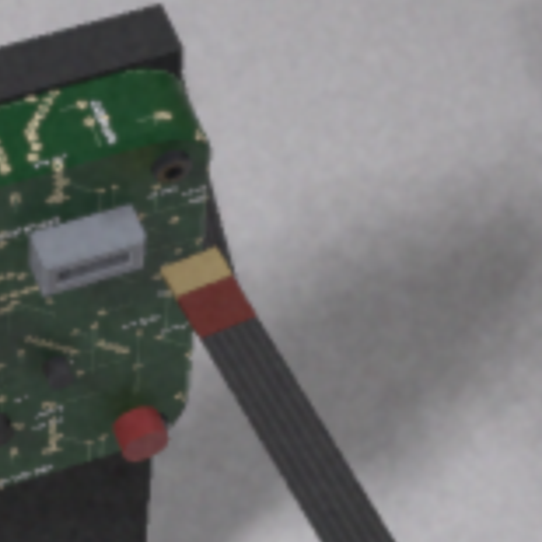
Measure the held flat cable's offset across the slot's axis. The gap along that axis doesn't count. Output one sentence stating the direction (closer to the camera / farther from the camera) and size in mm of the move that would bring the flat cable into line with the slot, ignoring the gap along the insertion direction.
Move it 4.3 mm closer to the camera.
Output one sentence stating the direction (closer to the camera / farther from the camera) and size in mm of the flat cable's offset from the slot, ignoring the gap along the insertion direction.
The flat cable is 4.3 mm farther from the camera.
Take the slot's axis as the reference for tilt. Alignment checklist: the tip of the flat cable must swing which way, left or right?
right
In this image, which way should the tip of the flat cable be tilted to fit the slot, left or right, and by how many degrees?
Right, 6 degrees
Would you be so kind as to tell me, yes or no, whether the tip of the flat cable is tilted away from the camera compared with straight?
No
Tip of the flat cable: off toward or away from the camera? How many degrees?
Toward, 2°
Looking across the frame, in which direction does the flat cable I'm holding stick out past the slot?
To the right.
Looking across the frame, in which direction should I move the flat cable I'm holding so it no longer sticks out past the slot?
To the left.
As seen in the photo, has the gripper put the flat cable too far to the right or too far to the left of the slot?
It has put it too far to the right.
